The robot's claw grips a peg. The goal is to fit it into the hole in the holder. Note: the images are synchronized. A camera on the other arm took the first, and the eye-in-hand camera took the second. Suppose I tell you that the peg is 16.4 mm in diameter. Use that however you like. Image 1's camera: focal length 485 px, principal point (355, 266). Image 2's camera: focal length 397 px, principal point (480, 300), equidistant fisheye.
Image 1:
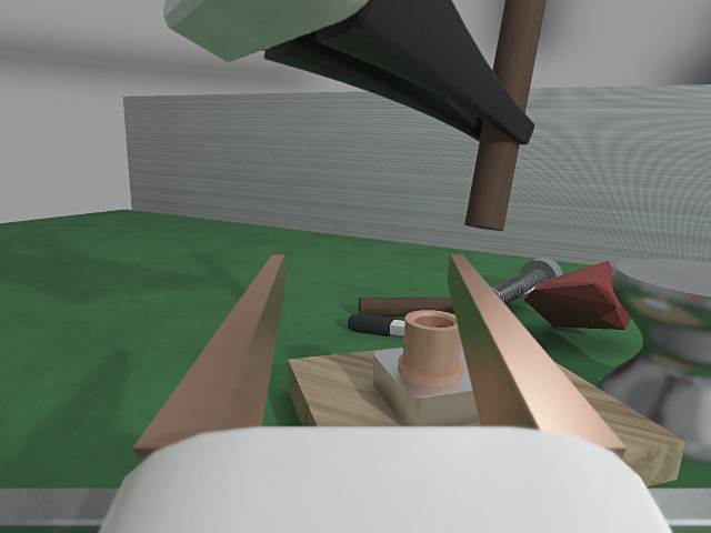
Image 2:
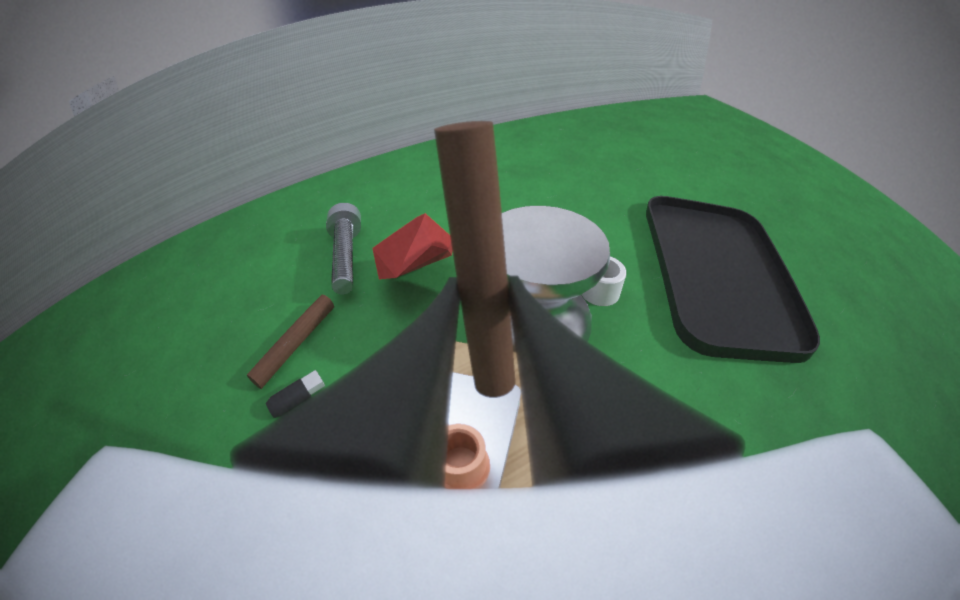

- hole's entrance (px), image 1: (434, 319)
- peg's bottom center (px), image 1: (483, 227)
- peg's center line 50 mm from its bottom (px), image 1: (505, 110)
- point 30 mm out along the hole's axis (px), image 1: (438, 257)
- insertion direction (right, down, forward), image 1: [-0.03, 0.97, 0.24]
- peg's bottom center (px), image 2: (494, 382)
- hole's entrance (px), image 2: (457, 447)
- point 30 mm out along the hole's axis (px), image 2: (452, 419)
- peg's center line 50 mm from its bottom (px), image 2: (481, 272)
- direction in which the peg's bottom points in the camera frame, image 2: [0.11, 0.84, 0.54]
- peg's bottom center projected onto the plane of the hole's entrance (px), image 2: (494, 432)
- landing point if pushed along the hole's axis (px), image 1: (473, 329)

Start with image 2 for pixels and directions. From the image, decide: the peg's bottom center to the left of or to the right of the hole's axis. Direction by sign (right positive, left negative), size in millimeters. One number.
18.3

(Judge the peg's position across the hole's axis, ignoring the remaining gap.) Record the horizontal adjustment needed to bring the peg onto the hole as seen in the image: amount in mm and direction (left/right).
18.3 mm left

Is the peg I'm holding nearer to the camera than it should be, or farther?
It's farther than it should be.

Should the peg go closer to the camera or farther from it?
Closer

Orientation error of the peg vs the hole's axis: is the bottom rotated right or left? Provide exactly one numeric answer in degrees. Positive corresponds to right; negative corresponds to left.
3.9

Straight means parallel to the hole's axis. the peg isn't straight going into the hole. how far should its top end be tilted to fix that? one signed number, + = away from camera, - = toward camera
-12.8°

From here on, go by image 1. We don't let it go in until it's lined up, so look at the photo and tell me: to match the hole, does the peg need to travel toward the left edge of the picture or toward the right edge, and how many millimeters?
Toward the left edge, 18.2 mm

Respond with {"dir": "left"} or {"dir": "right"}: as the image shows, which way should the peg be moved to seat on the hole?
{"dir": "left"}
